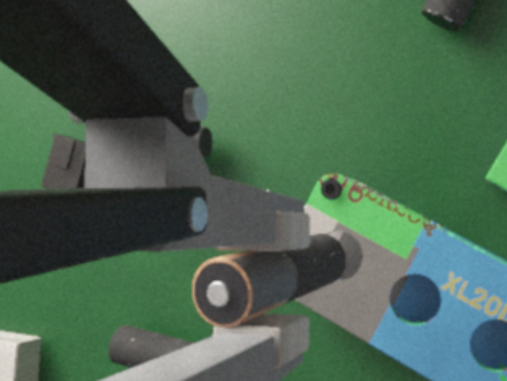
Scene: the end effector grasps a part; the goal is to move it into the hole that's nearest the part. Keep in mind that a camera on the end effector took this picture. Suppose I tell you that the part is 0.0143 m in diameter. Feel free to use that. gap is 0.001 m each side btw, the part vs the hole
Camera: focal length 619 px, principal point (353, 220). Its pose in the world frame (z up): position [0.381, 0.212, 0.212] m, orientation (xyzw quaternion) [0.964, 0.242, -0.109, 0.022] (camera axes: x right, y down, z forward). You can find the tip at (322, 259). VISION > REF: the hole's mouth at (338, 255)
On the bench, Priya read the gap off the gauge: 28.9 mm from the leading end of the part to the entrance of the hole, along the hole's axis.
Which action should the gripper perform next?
Swing the part's back end 9 degrees right and 5 degrees toward the top of the picture, pivoting on its tip. Shift the part 3.0 mm left. Then guide it straight in.
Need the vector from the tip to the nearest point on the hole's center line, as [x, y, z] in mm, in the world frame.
[-2.4, -1.8, 0.0]
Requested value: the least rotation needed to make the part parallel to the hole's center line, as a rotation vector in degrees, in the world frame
[-9, 5, 0]
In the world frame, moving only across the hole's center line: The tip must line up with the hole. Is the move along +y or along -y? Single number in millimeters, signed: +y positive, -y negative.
-1.8
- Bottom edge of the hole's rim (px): (338, 281)
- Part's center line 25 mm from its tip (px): (279, 273)
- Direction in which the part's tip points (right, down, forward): [0.37, -0.08, 0.93]
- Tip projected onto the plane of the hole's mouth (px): (346, 254)
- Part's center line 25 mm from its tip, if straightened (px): (294, 264)
